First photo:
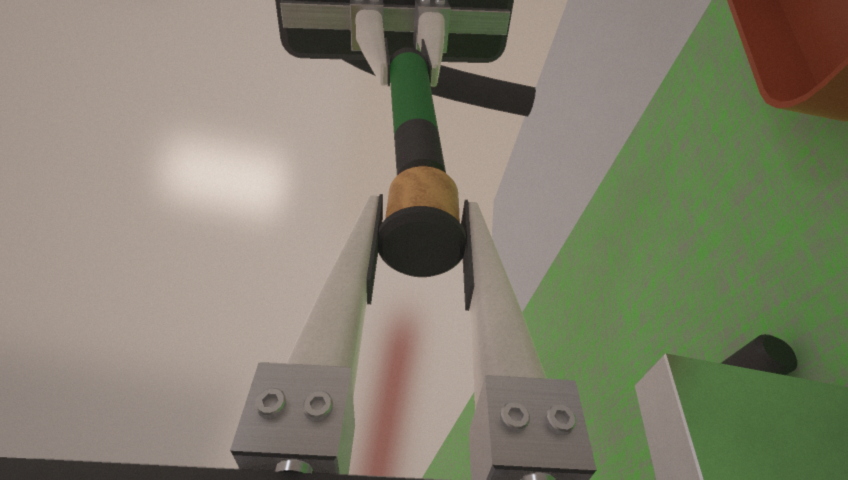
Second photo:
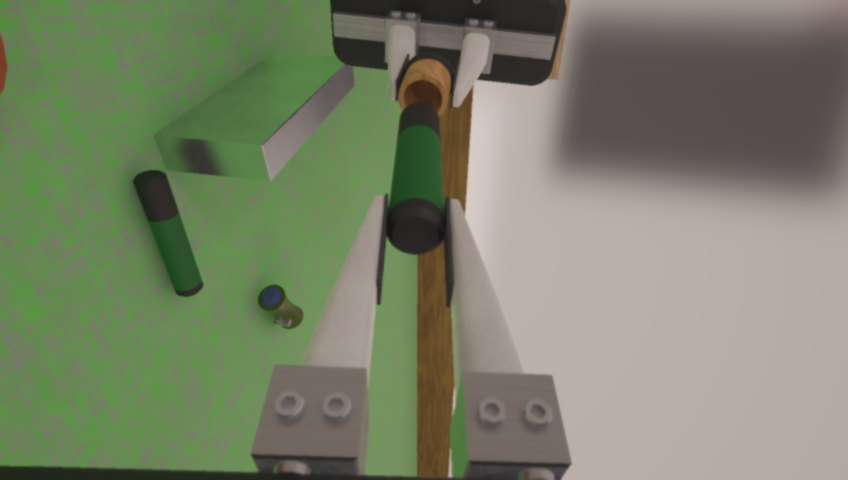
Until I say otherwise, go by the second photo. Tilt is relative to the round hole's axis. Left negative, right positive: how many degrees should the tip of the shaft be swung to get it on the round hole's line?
5°
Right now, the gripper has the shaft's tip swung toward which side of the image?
Left
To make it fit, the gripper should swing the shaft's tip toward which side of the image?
Right
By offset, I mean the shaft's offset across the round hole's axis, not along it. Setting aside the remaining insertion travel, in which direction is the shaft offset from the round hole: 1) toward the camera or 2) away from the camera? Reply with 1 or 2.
2
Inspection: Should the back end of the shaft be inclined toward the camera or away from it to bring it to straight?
The back end should be inclined 6° away from the camera.
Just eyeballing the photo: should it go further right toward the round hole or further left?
It should go further left.
